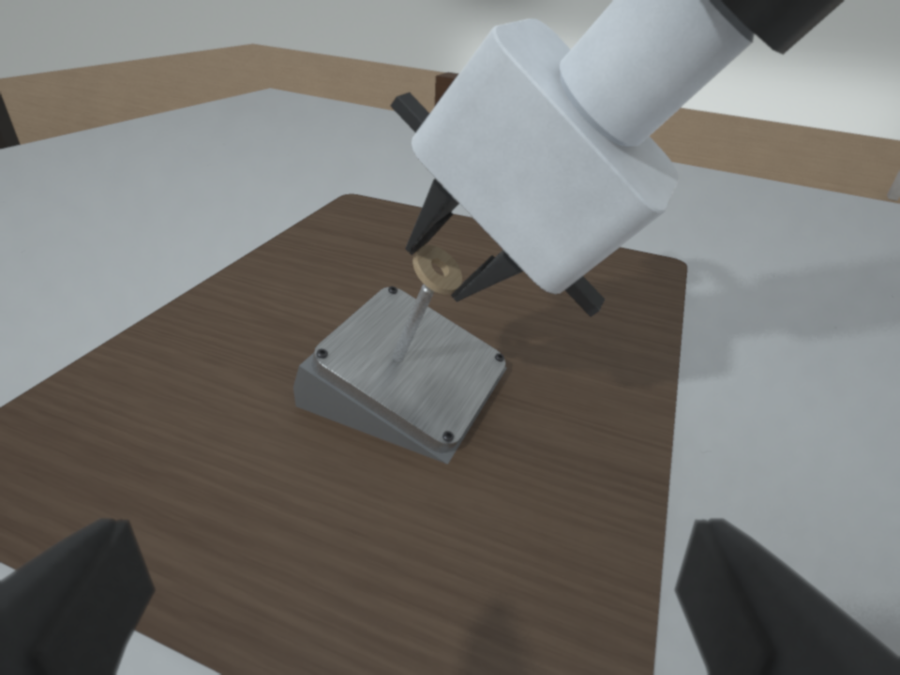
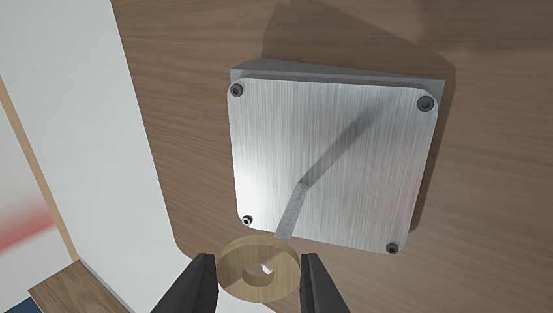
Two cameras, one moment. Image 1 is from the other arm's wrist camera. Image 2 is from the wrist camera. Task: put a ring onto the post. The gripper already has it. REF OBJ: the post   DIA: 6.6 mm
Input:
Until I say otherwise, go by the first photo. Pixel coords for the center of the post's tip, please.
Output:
[429, 287]
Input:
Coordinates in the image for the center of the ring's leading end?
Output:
[435, 272]
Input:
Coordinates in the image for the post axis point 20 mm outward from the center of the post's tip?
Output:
[443, 255]
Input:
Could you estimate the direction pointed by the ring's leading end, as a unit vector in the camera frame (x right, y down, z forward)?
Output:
[-0.57, 0.49, 0.65]
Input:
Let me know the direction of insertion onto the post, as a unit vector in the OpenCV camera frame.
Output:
[-0.35, 0.68, 0.64]
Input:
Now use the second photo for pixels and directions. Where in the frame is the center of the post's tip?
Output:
[269, 269]
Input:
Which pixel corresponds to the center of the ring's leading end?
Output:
[259, 264]
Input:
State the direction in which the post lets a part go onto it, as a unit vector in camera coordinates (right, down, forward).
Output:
[0.29, -0.45, 0.84]
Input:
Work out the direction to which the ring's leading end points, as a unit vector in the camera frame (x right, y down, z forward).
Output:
[0.00, -0.48, 0.88]
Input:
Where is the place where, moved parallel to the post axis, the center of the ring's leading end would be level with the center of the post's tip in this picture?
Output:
[263, 254]
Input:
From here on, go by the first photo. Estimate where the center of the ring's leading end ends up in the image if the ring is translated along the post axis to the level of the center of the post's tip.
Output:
[432, 279]
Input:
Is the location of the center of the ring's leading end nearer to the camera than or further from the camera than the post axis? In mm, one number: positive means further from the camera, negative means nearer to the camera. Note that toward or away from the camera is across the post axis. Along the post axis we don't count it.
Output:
7
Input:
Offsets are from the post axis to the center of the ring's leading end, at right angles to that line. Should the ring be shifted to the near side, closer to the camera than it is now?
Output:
Yes
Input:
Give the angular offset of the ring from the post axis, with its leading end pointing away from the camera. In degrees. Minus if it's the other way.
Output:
4
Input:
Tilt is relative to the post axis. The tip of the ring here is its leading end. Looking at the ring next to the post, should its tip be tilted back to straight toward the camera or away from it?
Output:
Its tip should be tilted back toward the camera.
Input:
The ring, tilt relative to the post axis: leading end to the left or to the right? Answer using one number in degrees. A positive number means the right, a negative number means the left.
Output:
-16
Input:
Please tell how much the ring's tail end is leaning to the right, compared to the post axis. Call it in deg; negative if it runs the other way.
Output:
16
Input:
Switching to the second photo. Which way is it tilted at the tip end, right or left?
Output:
left
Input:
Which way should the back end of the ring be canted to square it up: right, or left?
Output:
It should be canted left.
